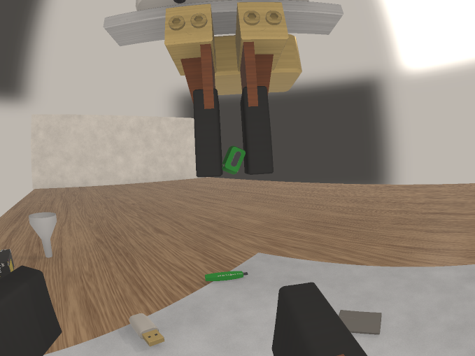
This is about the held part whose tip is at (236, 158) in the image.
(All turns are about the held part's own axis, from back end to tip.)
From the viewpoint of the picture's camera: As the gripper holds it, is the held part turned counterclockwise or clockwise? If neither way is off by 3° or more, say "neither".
clockwise
